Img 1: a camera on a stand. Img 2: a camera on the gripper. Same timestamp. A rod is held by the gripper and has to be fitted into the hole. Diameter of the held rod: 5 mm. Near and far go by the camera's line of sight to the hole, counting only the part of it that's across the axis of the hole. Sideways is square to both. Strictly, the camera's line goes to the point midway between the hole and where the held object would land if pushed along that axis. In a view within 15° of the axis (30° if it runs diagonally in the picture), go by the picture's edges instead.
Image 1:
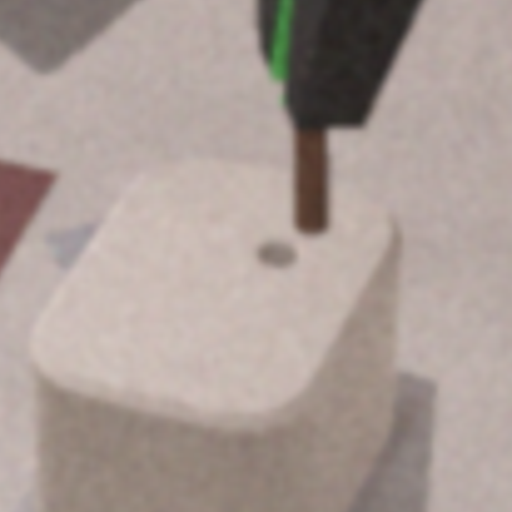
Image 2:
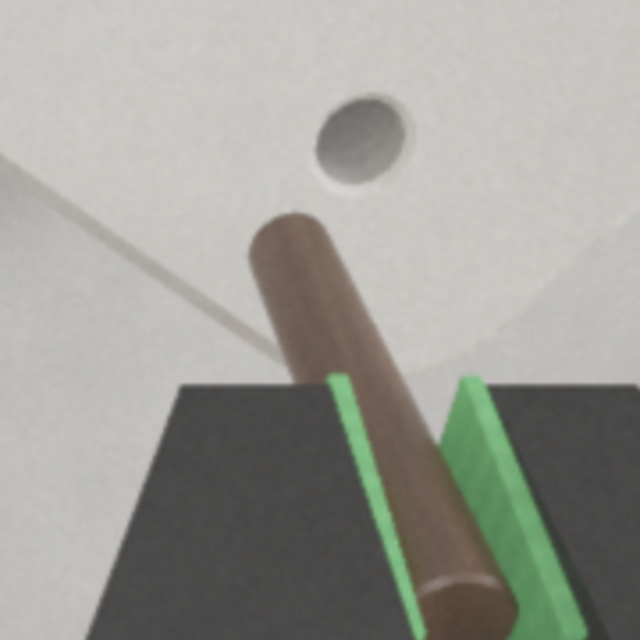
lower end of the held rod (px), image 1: (311, 226)
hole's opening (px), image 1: (278, 252)
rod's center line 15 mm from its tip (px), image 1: (310, 139)
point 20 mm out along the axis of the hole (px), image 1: (282, 137)
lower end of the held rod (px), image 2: (288, 250)
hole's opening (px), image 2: (361, 146)
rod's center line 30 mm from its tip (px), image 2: (420, 548)
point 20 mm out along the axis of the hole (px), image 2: (445, 298)
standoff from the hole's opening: 0.0085 m
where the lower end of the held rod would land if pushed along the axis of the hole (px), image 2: (265, 190)
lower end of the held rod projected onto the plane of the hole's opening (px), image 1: (309, 274)

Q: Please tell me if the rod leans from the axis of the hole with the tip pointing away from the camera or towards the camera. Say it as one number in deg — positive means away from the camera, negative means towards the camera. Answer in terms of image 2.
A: 2

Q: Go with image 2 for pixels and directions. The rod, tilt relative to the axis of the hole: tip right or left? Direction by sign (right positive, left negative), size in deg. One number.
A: -1

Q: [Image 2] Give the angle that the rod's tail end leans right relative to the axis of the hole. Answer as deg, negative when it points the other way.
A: 1
